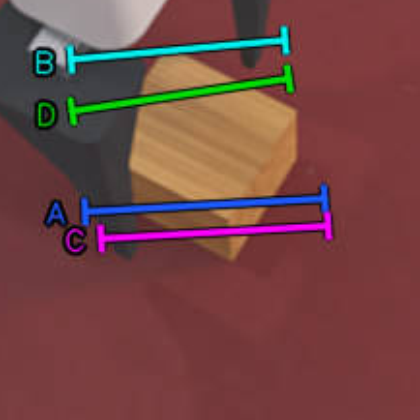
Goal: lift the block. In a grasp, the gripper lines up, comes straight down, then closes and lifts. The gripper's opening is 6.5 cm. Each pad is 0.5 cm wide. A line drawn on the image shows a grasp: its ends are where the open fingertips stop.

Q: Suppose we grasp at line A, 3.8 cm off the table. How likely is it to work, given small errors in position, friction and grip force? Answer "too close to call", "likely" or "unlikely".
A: unlikely
